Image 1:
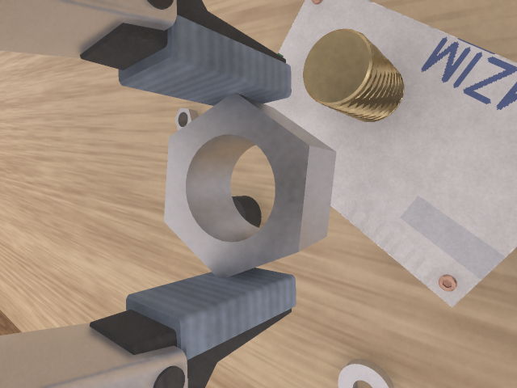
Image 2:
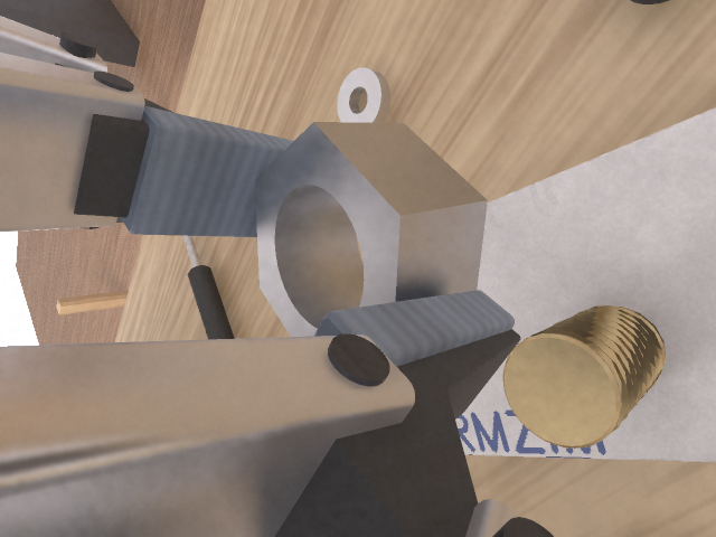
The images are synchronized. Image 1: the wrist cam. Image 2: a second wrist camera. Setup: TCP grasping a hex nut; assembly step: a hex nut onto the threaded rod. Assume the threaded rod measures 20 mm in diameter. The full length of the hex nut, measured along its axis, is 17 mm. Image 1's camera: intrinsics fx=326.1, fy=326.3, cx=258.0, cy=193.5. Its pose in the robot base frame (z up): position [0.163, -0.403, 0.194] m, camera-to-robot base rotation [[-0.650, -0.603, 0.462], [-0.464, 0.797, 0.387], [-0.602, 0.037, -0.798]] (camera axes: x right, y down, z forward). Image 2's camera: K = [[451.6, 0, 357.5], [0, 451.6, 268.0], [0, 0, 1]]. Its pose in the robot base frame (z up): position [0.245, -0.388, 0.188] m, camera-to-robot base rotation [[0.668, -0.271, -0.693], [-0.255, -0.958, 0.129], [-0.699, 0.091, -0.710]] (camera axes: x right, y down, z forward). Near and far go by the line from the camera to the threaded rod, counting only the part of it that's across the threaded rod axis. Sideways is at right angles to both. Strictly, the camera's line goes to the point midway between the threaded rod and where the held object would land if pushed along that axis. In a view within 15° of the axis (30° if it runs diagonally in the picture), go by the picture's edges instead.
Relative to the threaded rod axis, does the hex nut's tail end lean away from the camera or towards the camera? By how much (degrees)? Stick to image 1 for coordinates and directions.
8° towards
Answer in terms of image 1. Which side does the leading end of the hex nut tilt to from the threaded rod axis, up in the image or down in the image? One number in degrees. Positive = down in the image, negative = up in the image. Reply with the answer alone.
2
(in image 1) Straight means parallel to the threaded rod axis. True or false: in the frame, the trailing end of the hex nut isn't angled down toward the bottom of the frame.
True
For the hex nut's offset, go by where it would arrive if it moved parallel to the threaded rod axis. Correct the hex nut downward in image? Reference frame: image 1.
No
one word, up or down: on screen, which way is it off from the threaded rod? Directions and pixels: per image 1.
down
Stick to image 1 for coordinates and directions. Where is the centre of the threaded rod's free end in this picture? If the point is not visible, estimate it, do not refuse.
(334, 67)
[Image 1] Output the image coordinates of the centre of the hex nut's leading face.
(266, 186)
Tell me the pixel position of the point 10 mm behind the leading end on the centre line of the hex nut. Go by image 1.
(245, 187)
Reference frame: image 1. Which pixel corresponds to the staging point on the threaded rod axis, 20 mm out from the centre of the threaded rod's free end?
(295, 41)
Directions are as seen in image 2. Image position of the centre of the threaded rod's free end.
(555, 391)
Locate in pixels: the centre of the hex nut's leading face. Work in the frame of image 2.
(398, 240)
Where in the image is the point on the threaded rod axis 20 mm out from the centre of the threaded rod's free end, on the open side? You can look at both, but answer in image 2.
(497, 433)
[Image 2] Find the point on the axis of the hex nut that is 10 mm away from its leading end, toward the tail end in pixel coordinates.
(351, 251)
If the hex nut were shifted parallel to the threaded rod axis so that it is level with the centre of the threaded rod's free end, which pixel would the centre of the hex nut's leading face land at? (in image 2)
(454, 236)
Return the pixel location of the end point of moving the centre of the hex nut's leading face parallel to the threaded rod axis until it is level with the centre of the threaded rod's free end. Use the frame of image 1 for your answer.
(301, 185)
